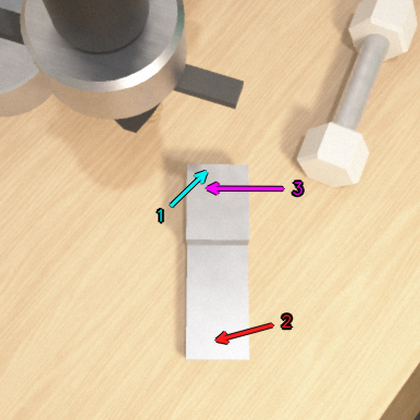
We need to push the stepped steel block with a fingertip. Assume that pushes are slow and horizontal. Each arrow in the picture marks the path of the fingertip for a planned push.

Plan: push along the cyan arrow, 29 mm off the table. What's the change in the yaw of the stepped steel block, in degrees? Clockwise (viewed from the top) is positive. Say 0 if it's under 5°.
13
